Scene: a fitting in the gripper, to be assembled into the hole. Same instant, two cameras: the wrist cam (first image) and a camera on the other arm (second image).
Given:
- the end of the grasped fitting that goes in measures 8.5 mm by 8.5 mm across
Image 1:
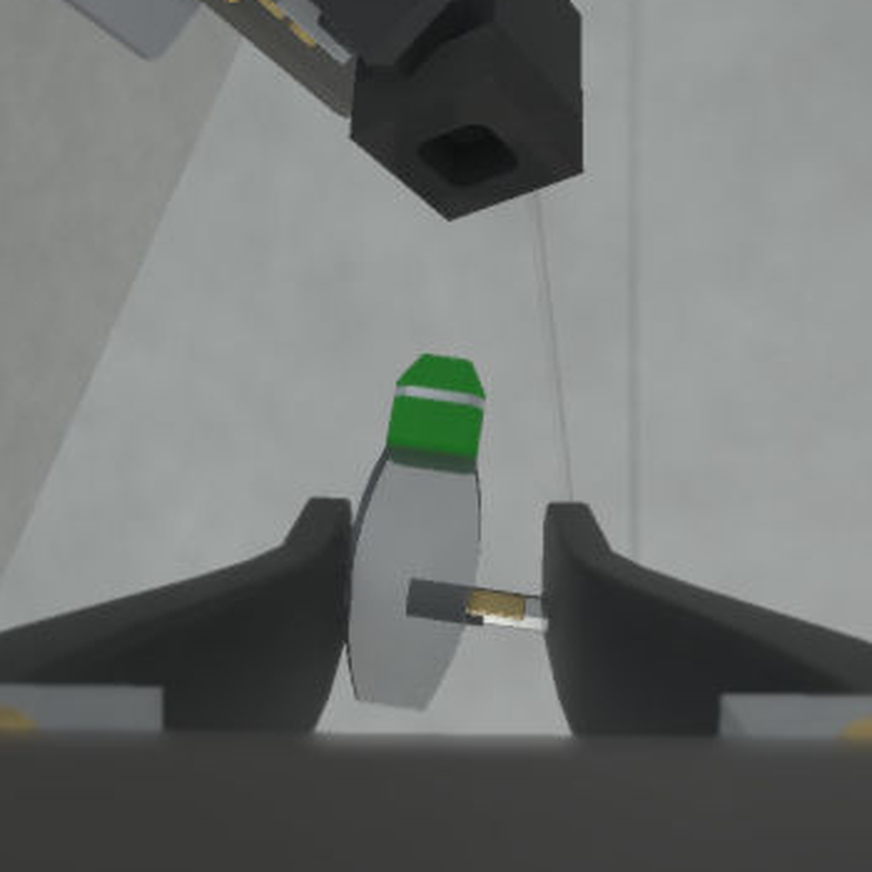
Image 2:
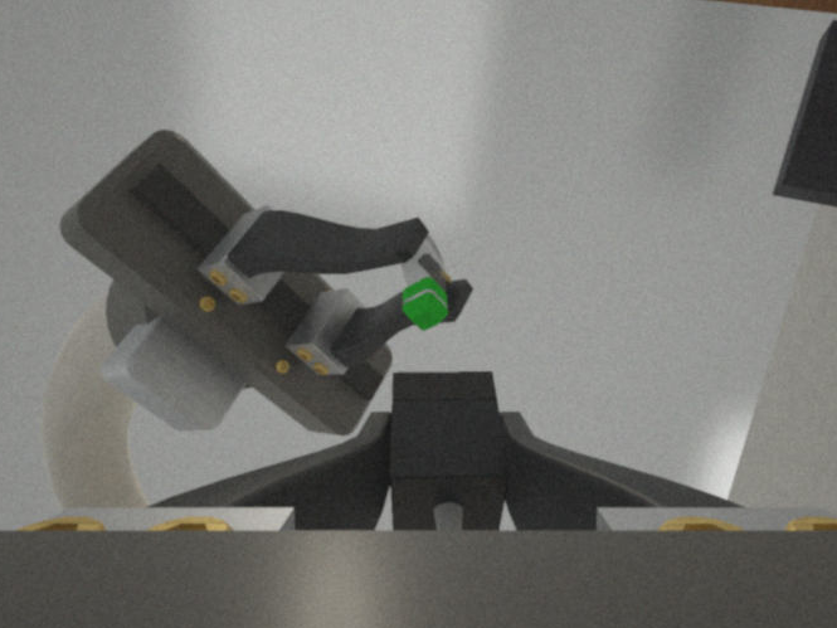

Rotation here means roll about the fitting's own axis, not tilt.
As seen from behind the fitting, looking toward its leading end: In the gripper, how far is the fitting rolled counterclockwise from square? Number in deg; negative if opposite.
0
